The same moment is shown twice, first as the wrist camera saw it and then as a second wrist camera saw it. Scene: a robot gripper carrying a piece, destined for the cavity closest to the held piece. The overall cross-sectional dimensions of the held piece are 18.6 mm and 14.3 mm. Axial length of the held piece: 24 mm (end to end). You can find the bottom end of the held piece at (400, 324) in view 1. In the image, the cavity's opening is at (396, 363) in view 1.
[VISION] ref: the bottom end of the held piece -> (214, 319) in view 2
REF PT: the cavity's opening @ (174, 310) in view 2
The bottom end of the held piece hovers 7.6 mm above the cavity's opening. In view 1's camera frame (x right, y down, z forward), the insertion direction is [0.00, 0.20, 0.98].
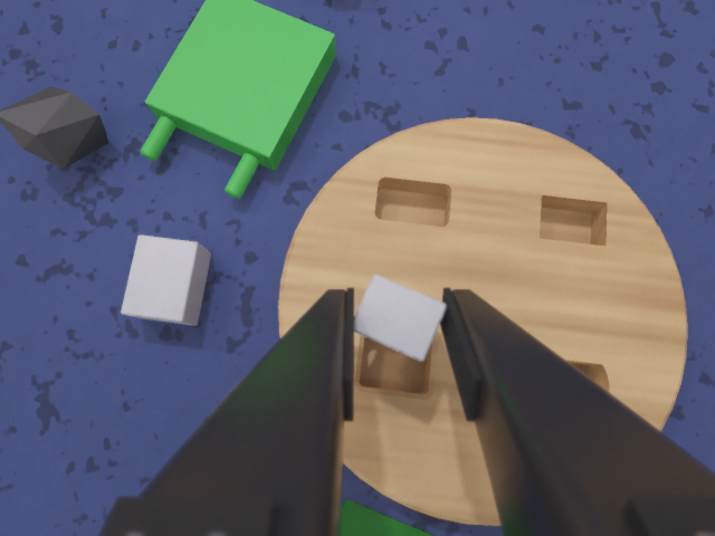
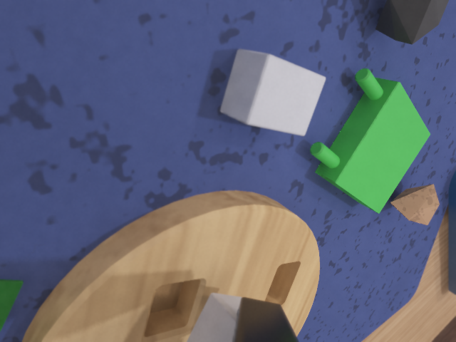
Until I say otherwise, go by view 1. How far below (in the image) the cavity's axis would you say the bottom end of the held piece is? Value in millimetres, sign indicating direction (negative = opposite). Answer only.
-10.4
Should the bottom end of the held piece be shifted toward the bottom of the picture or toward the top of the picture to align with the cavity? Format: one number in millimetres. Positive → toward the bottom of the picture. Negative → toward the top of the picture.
10.4
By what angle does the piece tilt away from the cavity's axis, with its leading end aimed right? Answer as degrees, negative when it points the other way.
6.6
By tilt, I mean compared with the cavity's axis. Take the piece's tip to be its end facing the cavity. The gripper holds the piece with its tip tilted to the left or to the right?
The tip is tilted to the right.
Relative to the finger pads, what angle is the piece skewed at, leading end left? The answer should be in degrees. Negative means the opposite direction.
-6.6
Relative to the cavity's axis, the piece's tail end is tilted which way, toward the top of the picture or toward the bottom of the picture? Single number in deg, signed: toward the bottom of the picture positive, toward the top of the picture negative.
0.7
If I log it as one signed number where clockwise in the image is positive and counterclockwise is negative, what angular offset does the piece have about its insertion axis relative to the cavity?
17.2°
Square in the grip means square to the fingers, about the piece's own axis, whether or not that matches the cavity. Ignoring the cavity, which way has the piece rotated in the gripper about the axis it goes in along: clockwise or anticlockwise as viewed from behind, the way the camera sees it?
clockwise
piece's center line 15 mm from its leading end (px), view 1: (399, 320)
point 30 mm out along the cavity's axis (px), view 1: (406, 361)
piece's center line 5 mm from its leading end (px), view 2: (222, 330)
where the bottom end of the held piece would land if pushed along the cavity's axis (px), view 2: (202, 303)
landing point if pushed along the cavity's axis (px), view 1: (398, 326)
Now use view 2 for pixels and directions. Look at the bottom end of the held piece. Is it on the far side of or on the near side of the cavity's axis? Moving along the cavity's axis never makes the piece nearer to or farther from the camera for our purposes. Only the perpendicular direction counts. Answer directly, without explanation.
far side
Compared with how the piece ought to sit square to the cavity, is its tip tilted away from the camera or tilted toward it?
Away from the camera
